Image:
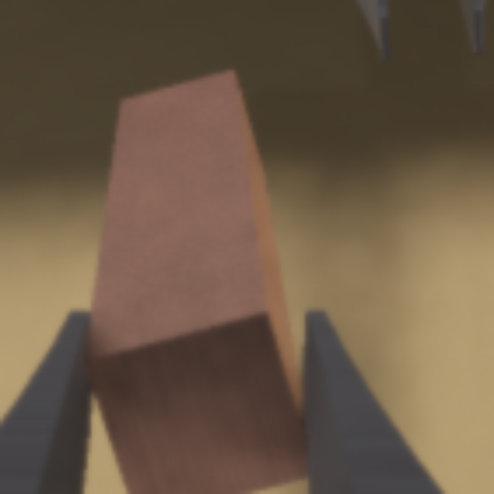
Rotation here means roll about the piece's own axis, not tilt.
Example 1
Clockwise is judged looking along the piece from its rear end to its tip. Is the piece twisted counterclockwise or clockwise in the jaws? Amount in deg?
16.3° counterclockwise
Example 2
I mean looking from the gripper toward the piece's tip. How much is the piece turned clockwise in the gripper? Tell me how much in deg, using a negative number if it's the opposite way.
-16.3
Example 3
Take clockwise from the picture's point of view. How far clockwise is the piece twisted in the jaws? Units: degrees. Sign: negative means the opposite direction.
-16.3
